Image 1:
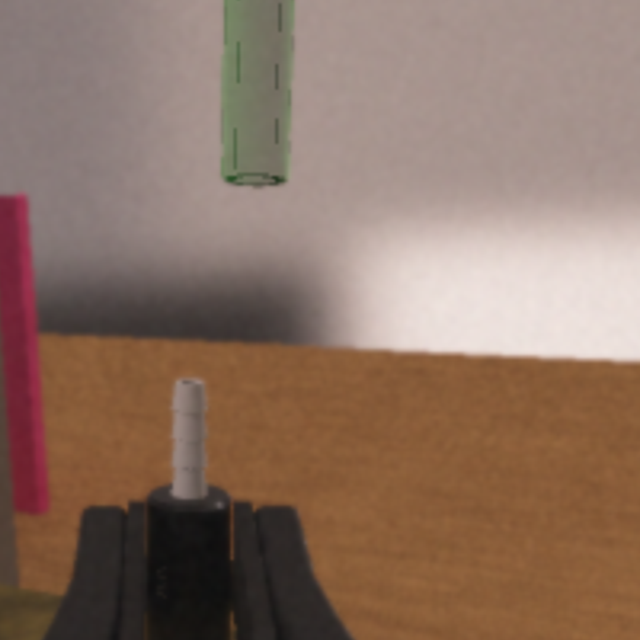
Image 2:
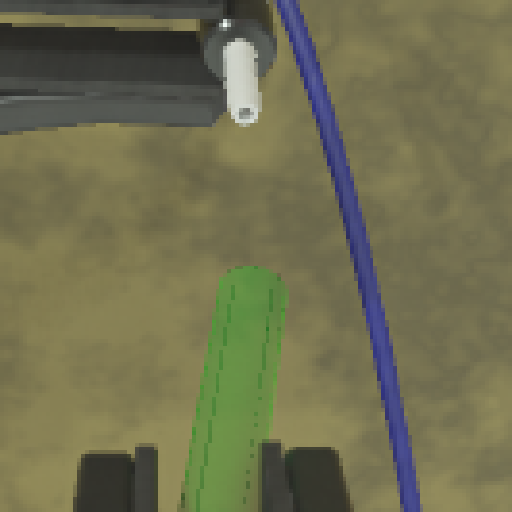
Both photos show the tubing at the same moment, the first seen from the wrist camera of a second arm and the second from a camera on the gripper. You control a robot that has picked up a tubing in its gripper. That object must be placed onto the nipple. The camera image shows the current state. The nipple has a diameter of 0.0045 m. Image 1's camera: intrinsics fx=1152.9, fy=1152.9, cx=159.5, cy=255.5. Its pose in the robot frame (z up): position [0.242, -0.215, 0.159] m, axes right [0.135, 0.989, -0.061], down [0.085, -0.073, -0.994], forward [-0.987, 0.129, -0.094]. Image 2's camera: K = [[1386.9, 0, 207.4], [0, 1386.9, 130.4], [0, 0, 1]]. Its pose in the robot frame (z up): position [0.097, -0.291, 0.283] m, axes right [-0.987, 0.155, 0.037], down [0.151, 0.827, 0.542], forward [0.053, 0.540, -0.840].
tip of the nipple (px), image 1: (189, 382)
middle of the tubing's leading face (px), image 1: (255, 180)
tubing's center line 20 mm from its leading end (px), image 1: (258, 13)
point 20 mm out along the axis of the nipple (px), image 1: (190, 222)
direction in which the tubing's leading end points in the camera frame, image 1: [0.00, 0.97, 0.26]
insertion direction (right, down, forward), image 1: [0.00, 1.00, 0.10]
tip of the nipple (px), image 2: (245, 114)
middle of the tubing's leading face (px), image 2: (253, 289)
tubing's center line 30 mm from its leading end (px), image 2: (223, 489)
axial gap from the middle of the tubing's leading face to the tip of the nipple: 25.2 mm
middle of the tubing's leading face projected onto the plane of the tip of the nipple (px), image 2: (241, 161)
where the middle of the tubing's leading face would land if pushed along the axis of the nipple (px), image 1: (253, 382)
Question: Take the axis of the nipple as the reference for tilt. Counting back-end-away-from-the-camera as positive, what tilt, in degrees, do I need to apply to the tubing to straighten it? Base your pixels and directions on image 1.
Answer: 9 degrees
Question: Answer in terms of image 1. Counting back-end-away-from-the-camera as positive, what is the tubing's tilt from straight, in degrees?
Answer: -9 degrees
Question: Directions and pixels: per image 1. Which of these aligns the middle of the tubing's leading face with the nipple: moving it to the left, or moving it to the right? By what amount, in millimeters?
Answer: left, 7.9 mm
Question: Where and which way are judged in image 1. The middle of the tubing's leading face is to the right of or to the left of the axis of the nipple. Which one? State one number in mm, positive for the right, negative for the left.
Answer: 7.9
